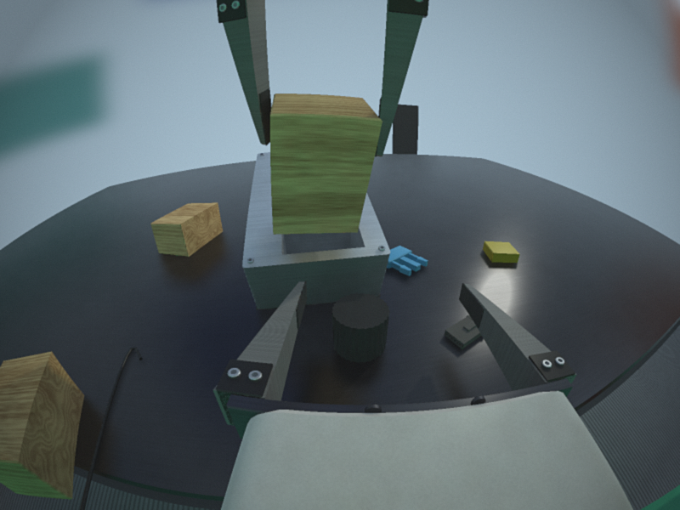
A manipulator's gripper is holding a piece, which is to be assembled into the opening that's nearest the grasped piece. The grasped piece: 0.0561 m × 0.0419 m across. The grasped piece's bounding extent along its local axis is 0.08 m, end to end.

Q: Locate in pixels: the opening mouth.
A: [320, 229]
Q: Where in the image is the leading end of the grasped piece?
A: [313, 214]
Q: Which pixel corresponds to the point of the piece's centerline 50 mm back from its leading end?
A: [318, 150]
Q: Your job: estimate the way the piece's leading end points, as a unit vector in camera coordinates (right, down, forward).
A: [-0.12, 0.68, 0.73]
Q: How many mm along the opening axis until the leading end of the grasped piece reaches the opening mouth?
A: 12.7 mm
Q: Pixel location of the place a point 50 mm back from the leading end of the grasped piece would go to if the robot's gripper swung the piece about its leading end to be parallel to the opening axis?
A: [311, 150]
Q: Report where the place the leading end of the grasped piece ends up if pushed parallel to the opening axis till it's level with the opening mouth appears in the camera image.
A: [313, 227]
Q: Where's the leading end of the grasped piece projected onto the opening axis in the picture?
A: [320, 216]
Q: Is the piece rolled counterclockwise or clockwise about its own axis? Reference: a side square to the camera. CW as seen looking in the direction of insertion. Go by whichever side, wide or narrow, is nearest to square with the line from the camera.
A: counterclockwise
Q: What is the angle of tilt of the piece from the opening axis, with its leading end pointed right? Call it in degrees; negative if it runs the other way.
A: -5
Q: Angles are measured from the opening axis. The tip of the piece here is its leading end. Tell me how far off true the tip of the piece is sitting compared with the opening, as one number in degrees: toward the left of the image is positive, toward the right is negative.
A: 5°
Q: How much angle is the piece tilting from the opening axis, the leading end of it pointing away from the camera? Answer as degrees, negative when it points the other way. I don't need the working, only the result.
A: 0
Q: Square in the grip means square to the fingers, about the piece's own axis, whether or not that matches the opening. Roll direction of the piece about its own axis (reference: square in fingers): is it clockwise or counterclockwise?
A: counterclockwise
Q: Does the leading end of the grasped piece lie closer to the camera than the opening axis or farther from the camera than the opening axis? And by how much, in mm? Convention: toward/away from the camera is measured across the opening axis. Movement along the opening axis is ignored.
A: farther, 2.7 mm
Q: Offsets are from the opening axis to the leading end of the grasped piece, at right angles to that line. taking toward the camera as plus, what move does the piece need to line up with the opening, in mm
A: +2.7 mm
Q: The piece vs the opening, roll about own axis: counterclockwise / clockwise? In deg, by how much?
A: 0°
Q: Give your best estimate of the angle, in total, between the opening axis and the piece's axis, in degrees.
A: 5°
